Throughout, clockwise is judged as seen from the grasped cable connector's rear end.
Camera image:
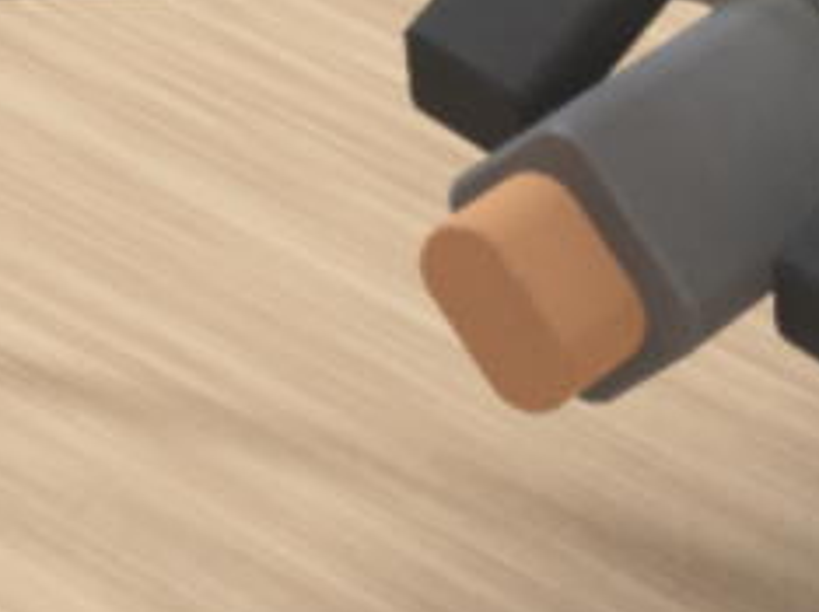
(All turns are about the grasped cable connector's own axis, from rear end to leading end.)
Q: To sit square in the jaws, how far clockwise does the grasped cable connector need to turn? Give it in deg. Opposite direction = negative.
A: +30
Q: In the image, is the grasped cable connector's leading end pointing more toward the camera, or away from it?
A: Toward
